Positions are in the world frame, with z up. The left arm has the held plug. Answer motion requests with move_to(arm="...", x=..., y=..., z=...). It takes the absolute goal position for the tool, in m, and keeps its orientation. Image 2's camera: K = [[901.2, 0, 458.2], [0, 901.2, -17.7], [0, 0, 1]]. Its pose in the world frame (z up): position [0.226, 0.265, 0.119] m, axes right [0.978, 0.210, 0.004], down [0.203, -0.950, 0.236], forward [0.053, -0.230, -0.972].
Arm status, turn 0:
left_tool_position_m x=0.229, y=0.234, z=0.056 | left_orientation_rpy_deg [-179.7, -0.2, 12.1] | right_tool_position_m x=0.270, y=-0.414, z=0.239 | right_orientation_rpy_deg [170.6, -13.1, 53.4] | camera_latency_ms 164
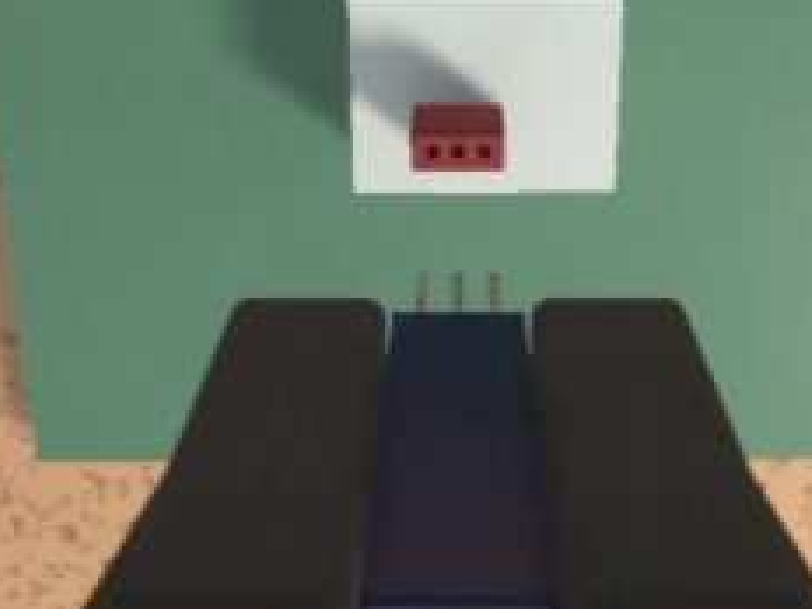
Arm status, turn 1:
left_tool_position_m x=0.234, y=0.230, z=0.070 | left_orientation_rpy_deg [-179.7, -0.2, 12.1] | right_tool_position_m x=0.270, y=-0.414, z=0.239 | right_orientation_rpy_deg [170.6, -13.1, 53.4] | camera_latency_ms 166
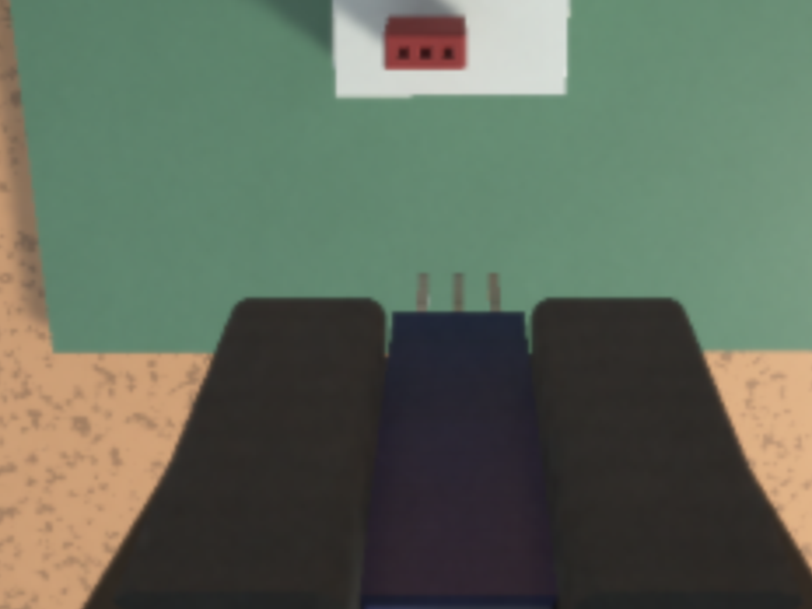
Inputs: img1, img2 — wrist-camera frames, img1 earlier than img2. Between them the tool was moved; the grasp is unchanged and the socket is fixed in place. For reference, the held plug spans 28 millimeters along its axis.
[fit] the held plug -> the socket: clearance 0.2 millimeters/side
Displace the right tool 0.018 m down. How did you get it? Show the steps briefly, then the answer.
Now at x=0.270, y=-0.414, z=0.239
Move by x=0.000, y=0.000, z=-0.018
x: 0.270 + 0.000 = 0.270
y: -0.414 + 0.000 = -0.414
z: 0.239 - 0.018 = 0.221
Answer: move_to(arm="right", x=0.270, y=-0.414, z=0.221)
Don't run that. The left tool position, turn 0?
x=0.229, y=0.234, z=0.056
